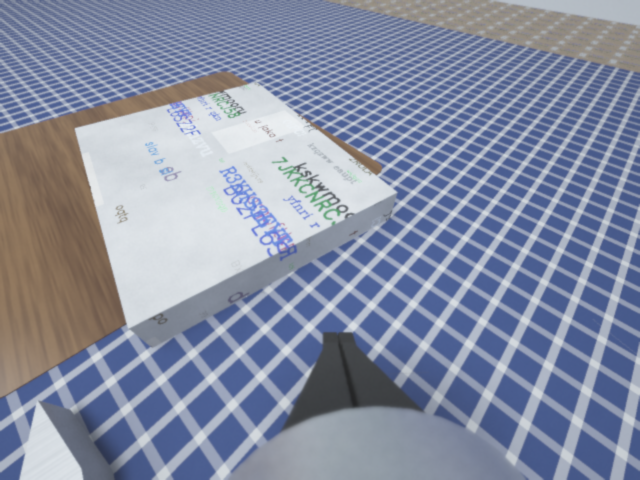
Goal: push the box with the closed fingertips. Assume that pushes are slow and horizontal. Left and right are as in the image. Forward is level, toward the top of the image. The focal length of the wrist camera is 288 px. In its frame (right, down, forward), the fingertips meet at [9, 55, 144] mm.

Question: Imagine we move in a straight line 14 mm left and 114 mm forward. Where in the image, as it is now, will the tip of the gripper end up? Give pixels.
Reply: [312, 195]

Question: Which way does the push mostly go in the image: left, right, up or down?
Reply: up

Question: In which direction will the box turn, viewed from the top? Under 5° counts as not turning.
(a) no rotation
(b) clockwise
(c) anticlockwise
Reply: c

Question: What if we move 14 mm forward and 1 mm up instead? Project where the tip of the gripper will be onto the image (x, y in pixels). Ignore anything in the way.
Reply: [336, 322]
